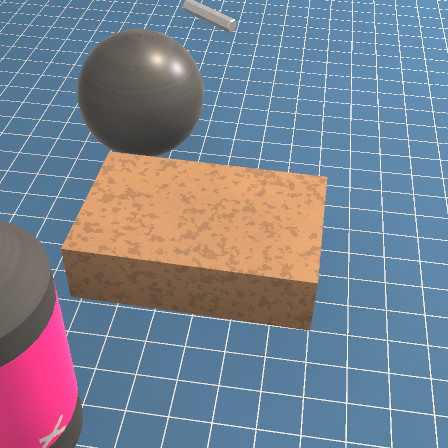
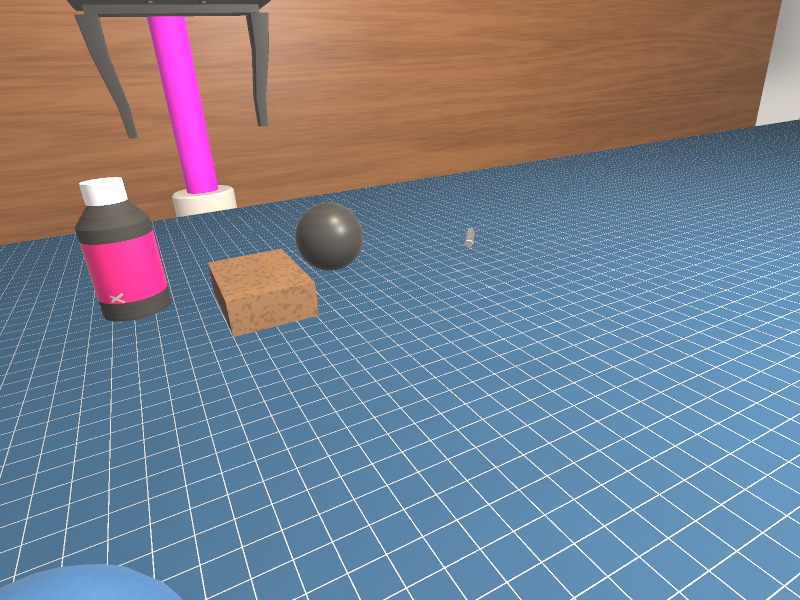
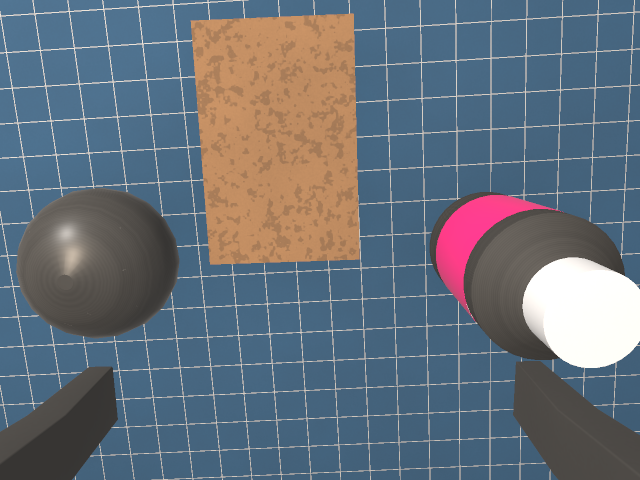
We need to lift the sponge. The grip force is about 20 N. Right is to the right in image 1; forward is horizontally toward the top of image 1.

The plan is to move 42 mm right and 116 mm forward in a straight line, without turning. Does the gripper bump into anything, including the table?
No
